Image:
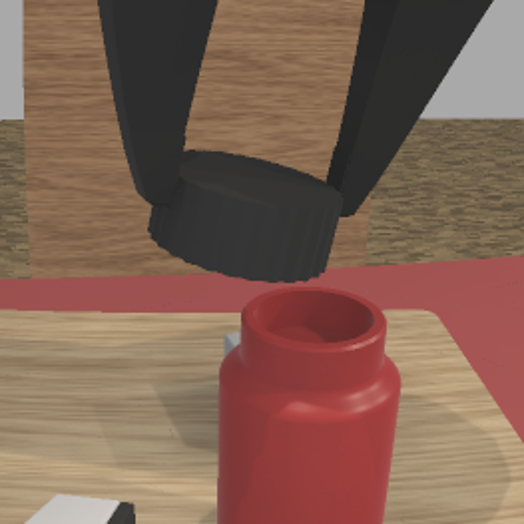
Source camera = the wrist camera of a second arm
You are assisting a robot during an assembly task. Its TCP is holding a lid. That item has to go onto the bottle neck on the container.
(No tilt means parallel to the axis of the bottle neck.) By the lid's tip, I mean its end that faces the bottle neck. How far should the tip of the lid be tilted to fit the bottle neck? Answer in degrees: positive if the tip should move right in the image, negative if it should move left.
+10°
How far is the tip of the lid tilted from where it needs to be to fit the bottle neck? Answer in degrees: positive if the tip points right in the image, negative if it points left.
-10°
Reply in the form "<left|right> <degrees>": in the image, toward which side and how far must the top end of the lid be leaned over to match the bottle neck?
left 10
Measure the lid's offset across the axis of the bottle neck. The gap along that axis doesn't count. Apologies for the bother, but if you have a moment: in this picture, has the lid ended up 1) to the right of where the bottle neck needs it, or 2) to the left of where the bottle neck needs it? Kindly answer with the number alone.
2
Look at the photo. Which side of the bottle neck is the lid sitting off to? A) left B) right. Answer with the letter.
A
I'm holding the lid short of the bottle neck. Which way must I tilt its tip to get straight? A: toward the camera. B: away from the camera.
B
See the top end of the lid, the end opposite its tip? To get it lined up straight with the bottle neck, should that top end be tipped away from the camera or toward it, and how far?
Toward the camera, 3 degrees.
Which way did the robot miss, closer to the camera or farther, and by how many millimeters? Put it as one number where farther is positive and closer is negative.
-8.5 mm
